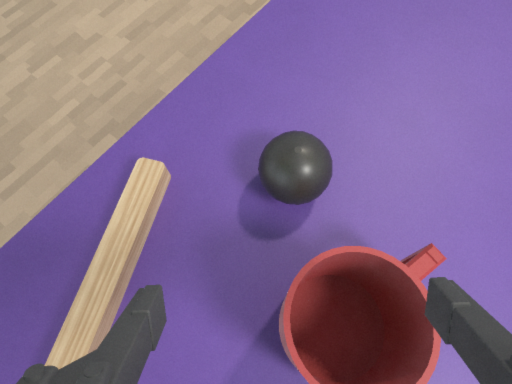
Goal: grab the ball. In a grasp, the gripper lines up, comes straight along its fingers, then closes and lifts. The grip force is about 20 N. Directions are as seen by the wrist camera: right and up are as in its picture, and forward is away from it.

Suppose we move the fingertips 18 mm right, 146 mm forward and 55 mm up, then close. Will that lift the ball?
Yes.

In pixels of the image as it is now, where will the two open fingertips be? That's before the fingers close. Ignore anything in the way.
[236, 174] and [357, 170]
